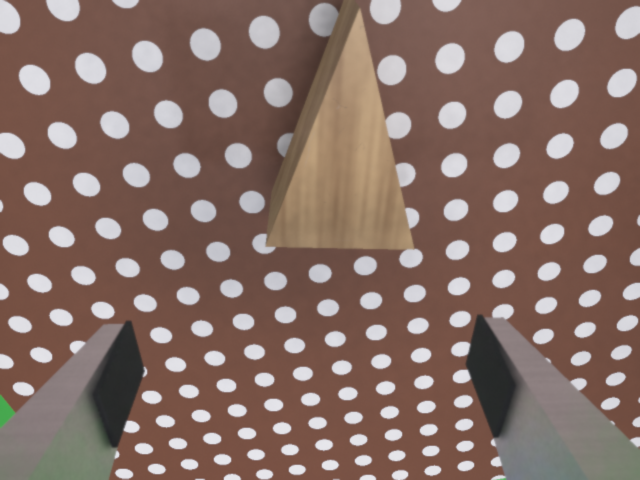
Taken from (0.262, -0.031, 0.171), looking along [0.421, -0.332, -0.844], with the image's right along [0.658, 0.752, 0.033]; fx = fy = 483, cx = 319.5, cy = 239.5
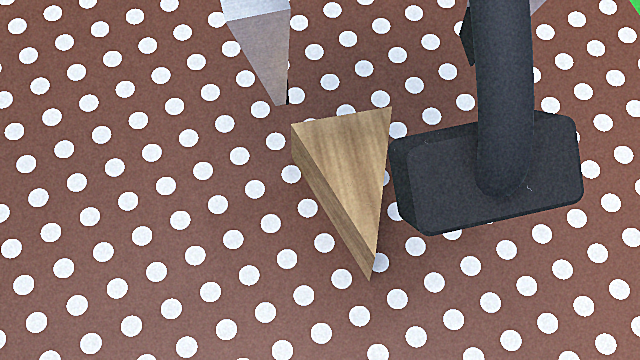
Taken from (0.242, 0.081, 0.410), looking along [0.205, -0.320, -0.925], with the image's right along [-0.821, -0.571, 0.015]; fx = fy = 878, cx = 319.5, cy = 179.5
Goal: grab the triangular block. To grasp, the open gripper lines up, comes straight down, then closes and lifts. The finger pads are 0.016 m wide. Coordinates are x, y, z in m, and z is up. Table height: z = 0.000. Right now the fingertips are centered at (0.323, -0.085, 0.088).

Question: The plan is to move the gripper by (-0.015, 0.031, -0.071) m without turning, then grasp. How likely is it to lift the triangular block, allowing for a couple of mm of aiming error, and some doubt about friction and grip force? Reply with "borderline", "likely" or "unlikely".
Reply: likely
